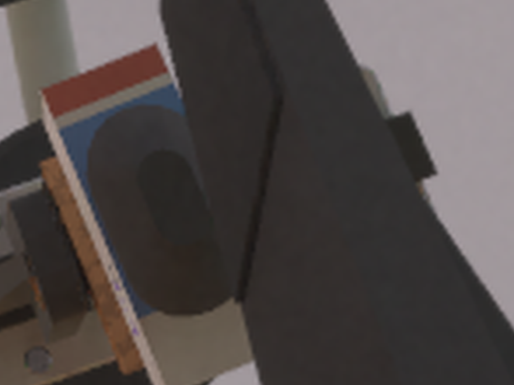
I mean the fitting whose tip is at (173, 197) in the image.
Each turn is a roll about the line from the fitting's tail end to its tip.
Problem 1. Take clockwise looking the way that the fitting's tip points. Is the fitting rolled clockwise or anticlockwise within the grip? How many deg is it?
2° clockwise
